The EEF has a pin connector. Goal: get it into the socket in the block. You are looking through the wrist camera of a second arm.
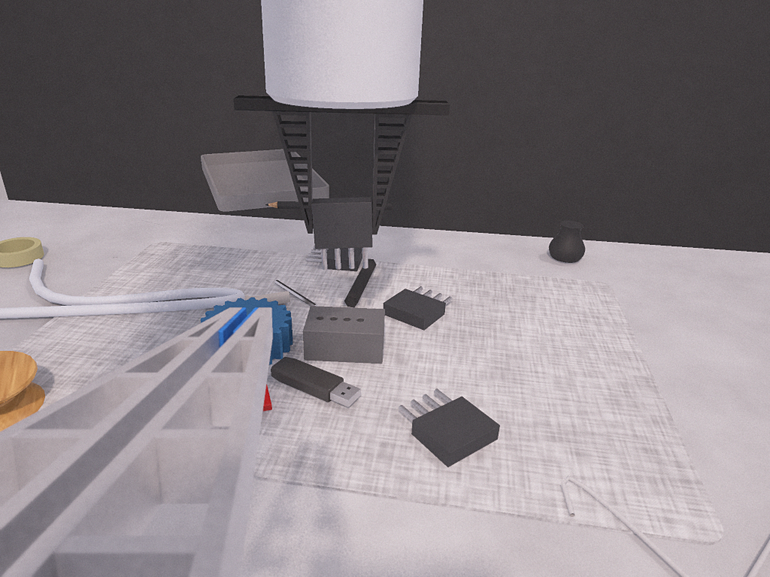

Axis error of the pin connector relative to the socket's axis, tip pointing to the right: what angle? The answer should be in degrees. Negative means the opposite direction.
2.6
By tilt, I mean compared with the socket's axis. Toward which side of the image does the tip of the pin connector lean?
Right
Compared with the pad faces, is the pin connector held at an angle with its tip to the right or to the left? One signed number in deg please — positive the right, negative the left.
2.8
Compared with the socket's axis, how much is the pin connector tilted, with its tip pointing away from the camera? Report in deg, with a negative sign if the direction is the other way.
0.0
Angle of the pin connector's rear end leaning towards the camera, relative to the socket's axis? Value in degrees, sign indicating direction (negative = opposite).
0.0
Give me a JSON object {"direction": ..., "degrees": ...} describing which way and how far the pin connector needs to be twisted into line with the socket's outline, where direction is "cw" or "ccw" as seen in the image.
{"direction": "cw", "degrees": 4.2}
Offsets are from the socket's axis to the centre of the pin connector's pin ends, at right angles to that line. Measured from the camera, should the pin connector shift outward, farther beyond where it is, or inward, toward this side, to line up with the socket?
Inward
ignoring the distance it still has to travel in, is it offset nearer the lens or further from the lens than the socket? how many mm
further from the lens, 12 mm
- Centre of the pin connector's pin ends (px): (345, 267)
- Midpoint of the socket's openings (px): (340, 318)
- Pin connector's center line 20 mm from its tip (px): (343, 236)
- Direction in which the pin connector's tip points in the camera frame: [0.02, 0.88, 0.47]
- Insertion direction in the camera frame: [-0.03, 0.88, 0.47]
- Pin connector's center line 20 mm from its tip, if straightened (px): (345, 236)
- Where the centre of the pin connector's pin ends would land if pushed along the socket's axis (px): (345, 308)
